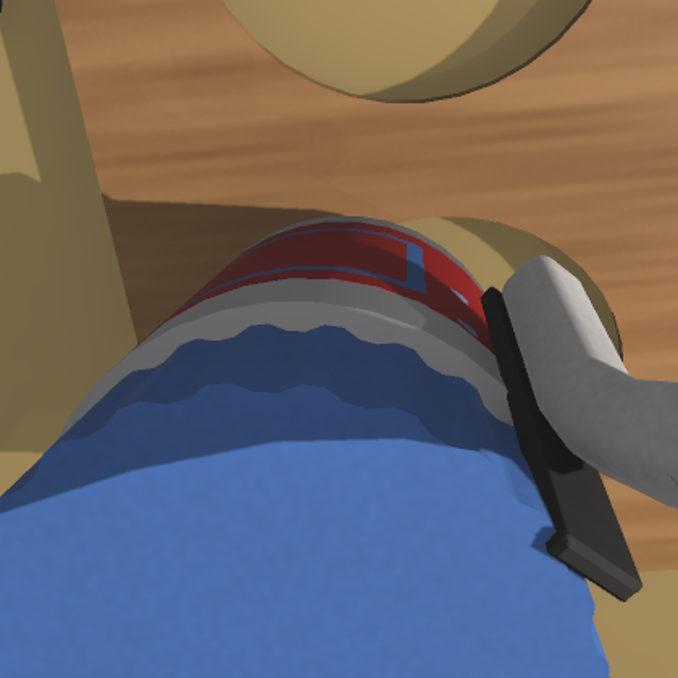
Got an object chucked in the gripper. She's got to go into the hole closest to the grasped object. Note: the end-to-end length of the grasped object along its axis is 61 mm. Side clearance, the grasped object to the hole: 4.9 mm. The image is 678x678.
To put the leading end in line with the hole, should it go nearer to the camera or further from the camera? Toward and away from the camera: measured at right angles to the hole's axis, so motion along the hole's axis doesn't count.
Further

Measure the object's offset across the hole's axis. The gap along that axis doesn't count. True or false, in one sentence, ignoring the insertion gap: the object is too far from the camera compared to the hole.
False, it is not too far from the camera.

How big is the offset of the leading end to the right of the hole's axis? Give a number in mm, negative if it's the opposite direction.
-12.3

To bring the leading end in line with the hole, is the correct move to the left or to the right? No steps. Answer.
Right

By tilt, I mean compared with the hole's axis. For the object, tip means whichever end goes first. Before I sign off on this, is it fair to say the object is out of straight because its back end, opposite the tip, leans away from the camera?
No

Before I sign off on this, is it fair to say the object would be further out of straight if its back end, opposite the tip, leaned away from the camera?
No

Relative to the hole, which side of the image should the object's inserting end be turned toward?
Left
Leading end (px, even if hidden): [348, 369]
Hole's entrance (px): [443, 385]
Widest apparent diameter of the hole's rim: 361 px
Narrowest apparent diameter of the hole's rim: 305 px
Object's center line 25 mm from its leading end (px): [330, 448]
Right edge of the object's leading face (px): [489, 362]
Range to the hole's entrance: 11.7 cm
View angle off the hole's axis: 33 degrees
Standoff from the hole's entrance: 6.7 mm
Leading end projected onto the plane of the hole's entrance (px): [349, 342]
